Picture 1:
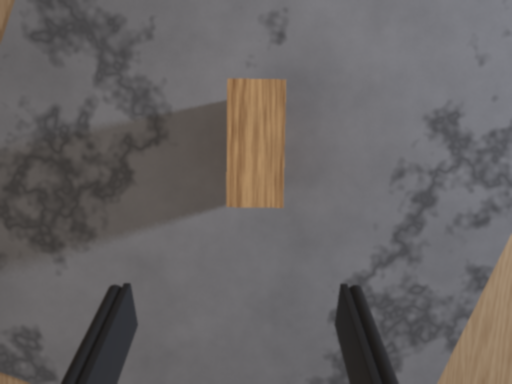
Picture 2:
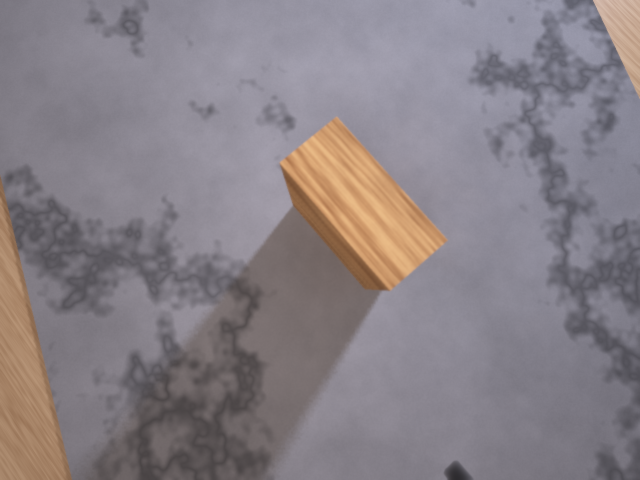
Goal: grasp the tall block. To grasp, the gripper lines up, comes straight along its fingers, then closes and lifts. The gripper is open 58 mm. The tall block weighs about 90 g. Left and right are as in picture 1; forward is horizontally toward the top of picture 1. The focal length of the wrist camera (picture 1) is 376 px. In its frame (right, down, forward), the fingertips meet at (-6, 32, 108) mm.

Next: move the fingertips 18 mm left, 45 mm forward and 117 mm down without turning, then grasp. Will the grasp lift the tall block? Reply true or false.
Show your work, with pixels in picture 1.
Open fingertips: (163, 147) and (263, 147)
Their height above the table: 51 mm
Way in: a finger hits the tall block at (265, 180).
Answer: false
